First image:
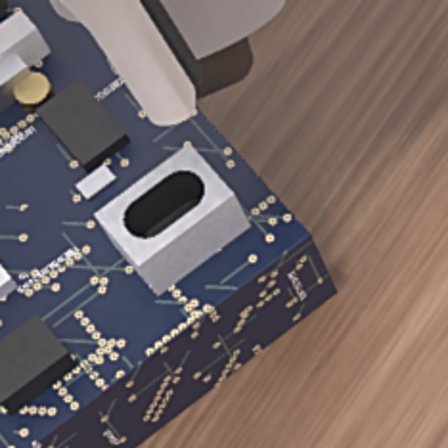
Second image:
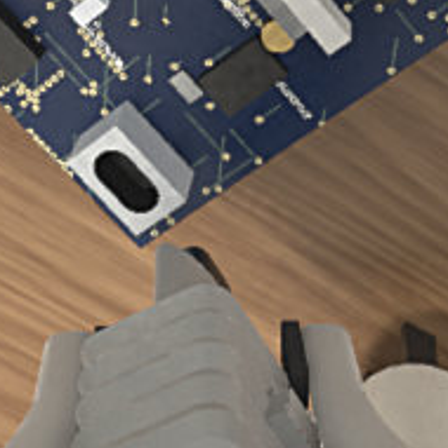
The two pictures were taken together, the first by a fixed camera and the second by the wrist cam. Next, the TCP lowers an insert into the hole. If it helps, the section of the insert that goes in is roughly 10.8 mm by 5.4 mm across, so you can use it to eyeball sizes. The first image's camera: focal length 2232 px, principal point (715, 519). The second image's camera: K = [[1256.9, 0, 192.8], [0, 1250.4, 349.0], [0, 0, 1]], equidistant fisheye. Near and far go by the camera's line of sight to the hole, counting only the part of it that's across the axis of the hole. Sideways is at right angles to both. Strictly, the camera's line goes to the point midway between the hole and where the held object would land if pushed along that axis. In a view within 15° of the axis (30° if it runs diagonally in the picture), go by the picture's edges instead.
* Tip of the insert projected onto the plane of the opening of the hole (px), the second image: (210, 236)
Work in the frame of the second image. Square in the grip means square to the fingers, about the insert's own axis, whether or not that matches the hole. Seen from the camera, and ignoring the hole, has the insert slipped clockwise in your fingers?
No
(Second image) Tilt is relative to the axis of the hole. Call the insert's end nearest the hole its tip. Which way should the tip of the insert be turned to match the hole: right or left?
Right
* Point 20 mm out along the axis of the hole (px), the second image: (98, 254)
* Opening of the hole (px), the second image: (126, 182)
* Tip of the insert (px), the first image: (213, 76)
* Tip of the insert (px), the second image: (201, 273)
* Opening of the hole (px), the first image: (164, 204)
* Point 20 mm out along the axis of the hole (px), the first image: (117, 126)
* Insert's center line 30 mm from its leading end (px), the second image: (207, 411)
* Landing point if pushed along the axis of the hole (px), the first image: (233, 117)
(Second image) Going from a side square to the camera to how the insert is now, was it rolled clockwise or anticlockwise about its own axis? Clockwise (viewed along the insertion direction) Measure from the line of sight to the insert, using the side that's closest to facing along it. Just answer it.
Anticlockwise
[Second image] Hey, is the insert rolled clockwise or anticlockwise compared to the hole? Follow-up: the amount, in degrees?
Clockwise, 11°
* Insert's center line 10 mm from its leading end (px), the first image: (195, 22)
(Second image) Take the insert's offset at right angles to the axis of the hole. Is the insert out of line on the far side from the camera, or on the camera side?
On the far side from the camera, 4 mm.
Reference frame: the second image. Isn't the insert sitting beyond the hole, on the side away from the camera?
Yes
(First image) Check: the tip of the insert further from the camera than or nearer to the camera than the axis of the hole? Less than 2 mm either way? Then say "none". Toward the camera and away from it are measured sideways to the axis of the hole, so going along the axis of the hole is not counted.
Further
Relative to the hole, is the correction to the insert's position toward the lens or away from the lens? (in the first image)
Toward the lens
